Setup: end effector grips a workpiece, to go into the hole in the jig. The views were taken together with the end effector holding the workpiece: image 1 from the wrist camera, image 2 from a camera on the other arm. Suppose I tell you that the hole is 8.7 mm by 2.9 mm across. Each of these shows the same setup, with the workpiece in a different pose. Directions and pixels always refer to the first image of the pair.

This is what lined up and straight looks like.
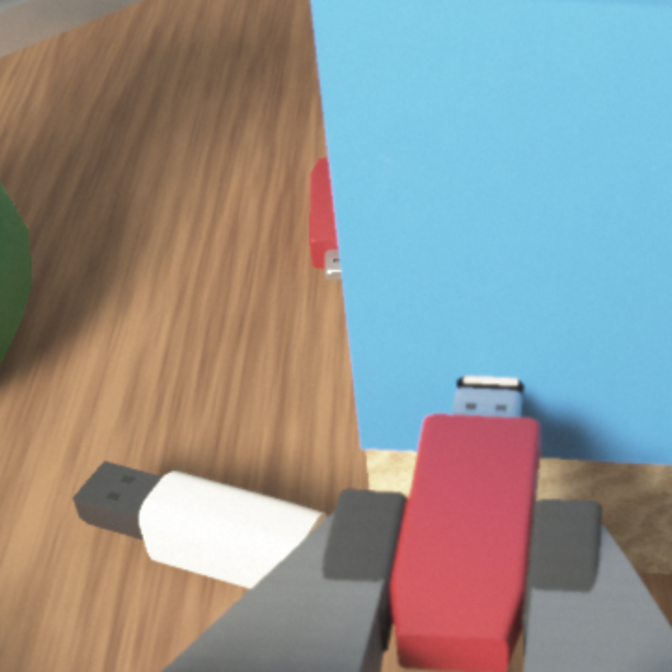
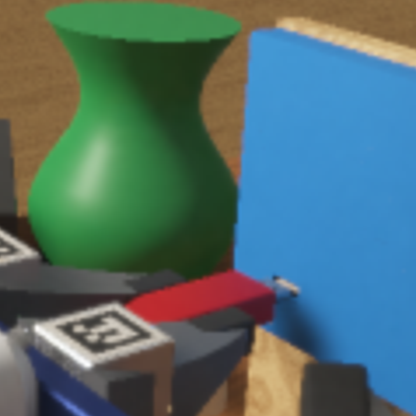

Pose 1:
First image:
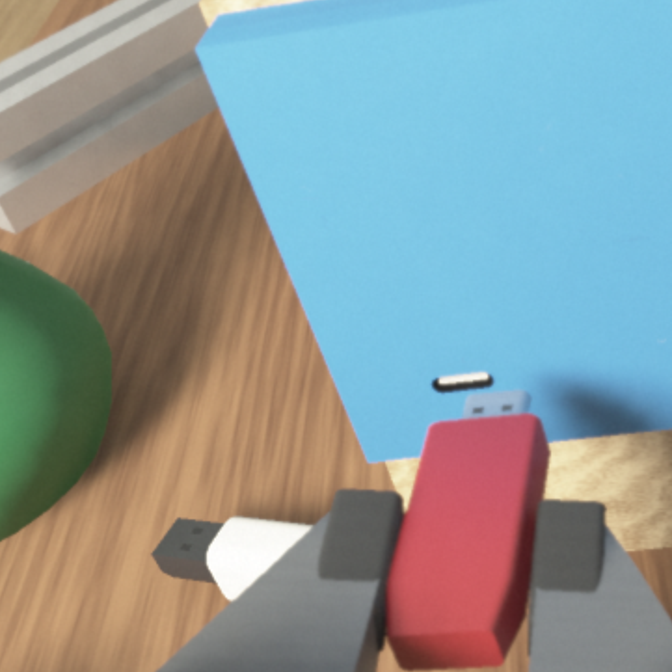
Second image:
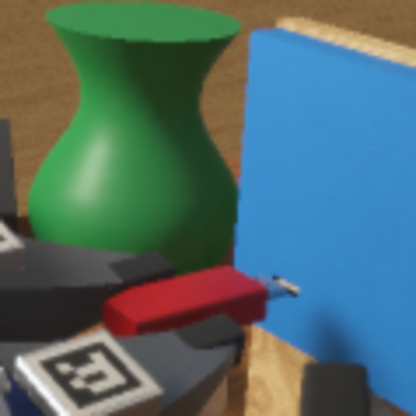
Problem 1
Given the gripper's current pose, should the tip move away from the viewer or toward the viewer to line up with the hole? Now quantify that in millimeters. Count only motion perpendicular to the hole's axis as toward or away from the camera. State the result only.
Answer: away, 8 mm

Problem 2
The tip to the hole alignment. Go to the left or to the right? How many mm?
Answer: left, 5 mm

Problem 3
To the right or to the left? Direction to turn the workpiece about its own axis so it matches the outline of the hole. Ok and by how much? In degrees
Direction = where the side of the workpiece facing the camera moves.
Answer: 0°

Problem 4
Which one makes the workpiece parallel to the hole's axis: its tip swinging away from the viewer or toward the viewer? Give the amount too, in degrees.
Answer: away, 1°

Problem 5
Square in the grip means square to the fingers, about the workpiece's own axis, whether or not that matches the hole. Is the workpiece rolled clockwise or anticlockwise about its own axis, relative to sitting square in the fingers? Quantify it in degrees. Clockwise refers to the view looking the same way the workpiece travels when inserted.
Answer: anticlockwise, 13°
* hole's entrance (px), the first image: (462, 382)

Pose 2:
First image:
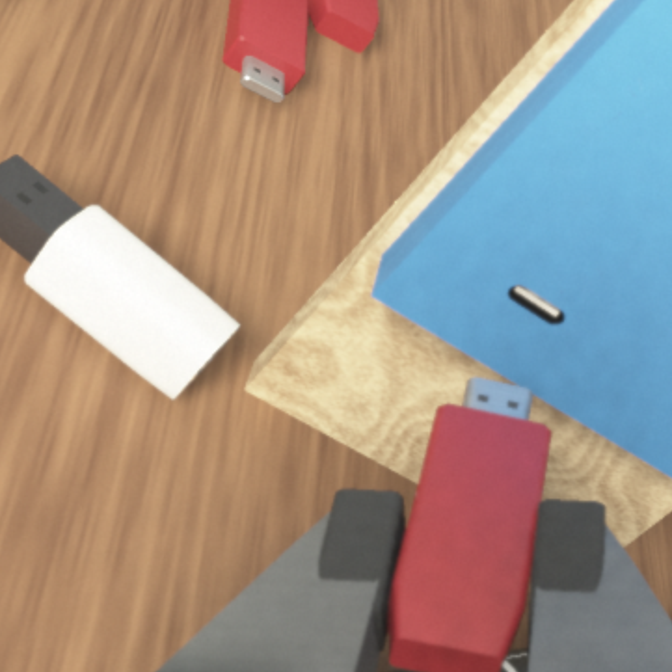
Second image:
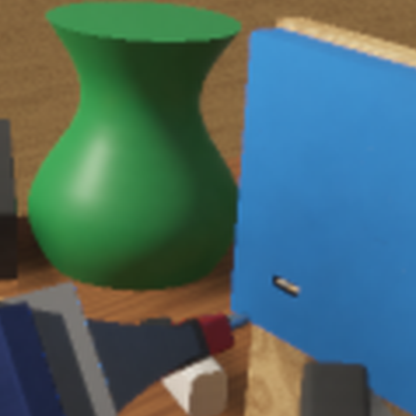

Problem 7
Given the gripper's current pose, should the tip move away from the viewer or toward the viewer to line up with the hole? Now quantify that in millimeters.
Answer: toward, 4 mm

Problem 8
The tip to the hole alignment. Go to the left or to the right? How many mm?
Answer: right, 3 mm

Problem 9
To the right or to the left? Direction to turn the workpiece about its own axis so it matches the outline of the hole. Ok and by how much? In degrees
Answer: right, 27°

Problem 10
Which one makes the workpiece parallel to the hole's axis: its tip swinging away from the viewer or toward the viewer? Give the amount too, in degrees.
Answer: away, 5°

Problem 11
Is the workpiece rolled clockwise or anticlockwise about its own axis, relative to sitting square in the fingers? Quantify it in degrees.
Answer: clockwise, 10°
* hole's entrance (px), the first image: (536, 305)

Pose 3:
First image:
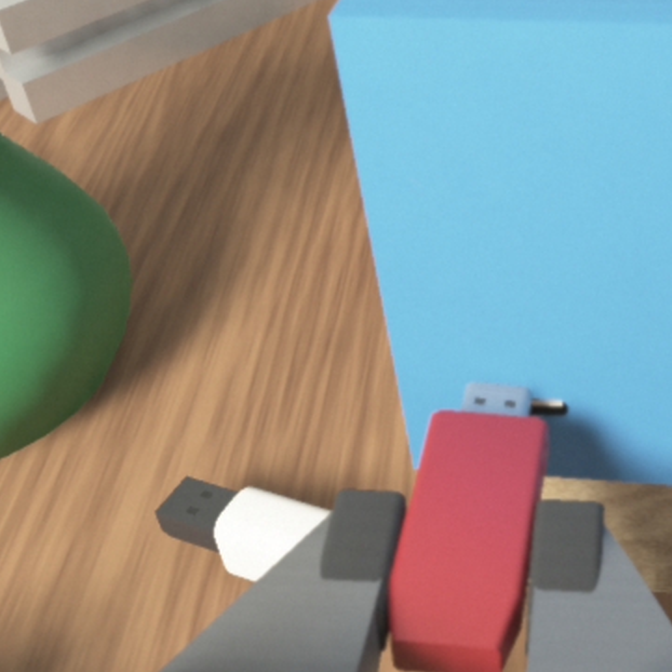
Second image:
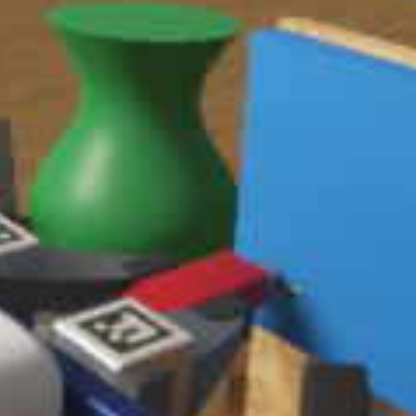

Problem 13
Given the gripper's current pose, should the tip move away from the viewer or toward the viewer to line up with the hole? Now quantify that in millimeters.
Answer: away, 2 mm

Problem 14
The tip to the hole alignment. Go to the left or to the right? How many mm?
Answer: right, 5 mm

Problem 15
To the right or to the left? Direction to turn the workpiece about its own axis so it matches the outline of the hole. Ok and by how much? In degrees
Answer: left, 5°

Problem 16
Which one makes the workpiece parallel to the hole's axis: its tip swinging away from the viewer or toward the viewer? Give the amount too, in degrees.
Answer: away, 3°

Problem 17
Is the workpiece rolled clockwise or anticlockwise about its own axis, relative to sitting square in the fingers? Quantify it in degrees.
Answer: 0°
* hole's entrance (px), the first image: (534, 406)

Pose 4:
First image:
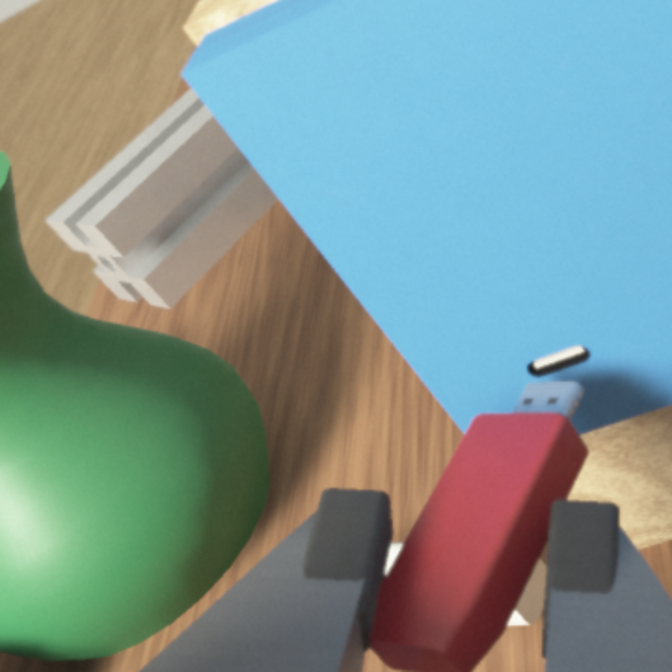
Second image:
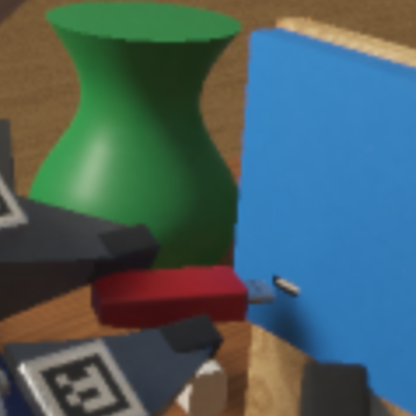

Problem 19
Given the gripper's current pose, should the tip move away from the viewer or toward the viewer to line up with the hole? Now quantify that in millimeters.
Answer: 0 mm

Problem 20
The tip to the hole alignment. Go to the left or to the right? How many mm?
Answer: 0 mm

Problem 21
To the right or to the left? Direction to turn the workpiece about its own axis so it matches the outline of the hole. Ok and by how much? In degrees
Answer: left, 1°

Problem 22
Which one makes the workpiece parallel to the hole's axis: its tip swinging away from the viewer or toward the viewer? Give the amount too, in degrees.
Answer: away, 11°

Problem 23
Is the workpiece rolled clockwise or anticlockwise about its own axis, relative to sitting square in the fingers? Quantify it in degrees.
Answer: anticlockwise, 30°
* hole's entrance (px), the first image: (558, 361)
